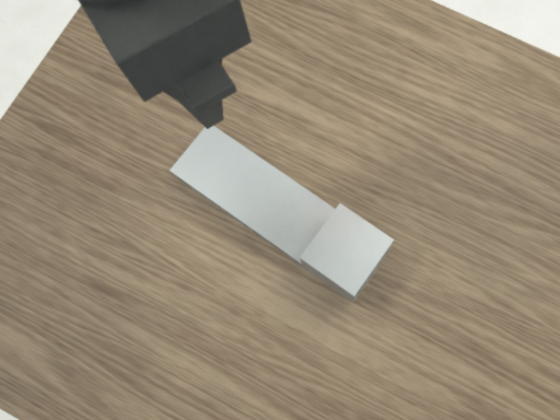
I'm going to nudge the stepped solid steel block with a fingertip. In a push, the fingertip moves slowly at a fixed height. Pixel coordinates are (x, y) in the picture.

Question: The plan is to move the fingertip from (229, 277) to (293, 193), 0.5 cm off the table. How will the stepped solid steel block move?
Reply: It slides, and turns clockwise by about 35° (seen from above).

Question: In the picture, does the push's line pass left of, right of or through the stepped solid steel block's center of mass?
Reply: Left of it

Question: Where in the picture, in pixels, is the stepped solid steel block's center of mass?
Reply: (299, 222)

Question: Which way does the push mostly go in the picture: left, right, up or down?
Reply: up
